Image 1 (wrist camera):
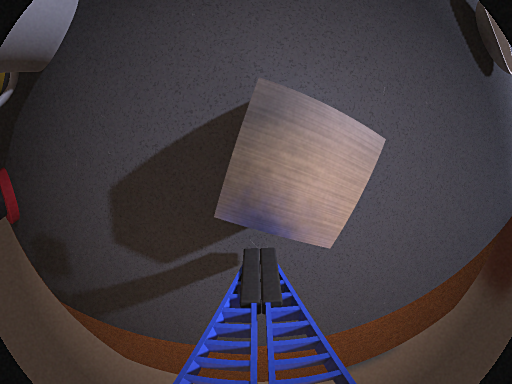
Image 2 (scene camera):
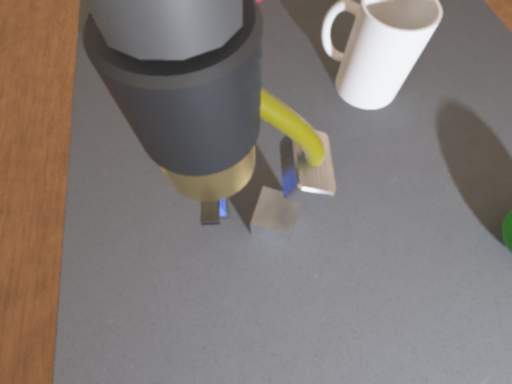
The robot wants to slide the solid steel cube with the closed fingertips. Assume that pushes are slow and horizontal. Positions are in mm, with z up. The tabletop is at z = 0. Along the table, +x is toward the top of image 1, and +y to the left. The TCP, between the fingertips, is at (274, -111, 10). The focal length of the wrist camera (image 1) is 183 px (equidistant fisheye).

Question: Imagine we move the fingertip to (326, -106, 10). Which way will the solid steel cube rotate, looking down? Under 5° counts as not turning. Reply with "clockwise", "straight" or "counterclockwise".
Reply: clockwise
